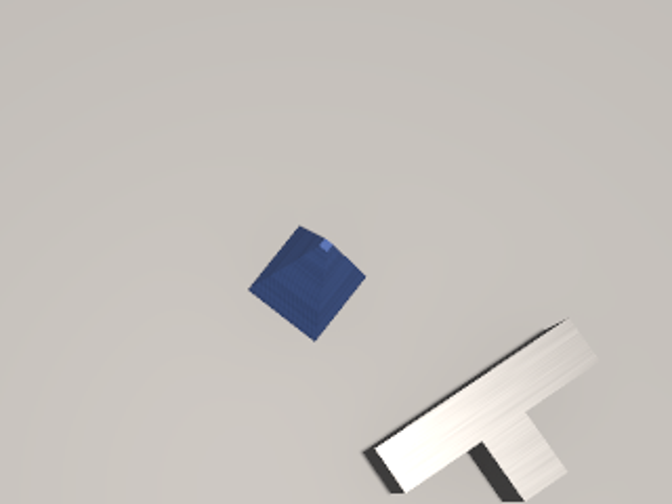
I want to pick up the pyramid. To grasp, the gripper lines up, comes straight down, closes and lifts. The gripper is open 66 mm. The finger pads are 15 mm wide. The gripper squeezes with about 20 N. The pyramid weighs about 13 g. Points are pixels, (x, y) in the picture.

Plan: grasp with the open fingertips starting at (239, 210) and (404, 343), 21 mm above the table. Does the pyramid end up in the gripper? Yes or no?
Yes
